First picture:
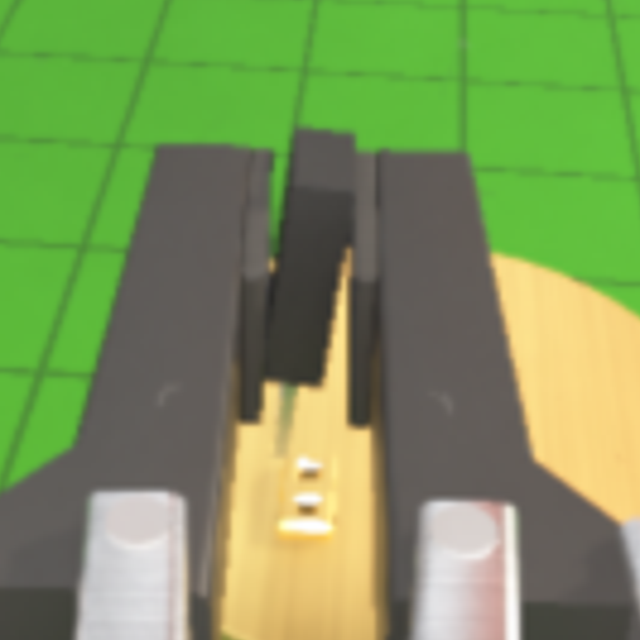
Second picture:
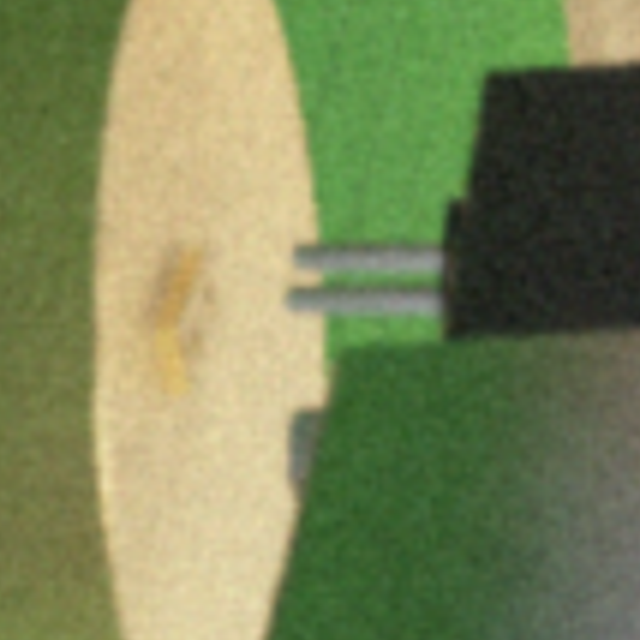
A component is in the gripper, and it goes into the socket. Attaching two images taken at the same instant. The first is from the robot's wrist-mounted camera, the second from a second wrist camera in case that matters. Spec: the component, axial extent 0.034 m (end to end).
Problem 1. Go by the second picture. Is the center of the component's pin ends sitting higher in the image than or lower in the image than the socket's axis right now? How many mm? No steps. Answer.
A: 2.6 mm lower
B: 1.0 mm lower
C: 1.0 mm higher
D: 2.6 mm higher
D
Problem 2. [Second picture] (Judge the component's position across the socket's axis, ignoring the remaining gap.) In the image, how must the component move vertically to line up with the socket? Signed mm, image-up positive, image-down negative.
-2.6 mm
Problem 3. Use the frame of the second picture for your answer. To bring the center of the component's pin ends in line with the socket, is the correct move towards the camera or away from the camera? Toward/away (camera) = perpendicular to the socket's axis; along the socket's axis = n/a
Away
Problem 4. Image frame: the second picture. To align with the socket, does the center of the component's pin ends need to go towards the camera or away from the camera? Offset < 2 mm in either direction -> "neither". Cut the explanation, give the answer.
neither
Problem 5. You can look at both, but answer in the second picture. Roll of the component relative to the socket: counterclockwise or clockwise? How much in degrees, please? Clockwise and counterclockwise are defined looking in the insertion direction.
Counterclockwise, 2 deg
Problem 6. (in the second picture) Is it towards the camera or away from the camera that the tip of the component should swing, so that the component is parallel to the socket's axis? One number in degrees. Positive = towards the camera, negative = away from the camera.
-6
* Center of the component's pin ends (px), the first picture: [280, 437]
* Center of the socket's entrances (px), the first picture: [307, 488]
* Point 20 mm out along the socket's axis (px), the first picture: [312, 340]
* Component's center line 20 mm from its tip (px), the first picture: [305, 279]
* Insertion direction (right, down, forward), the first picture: [-0.03, 0.87, 0.49]
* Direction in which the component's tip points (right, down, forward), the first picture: [-0.13, 0.89, 0.44]
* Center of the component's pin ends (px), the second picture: [289, 278]
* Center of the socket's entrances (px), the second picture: [203, 319]
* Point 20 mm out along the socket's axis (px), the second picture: [480, 304]
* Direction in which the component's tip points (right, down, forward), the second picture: [-1.00, 0.00, -0.05]
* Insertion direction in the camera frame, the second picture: [-1.00, 0.06, 0.05]
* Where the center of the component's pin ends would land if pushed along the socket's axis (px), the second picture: [197, 283]
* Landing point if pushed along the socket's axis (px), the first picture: [279, 484]
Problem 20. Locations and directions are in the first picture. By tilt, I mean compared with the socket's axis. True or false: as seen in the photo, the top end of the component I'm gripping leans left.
False
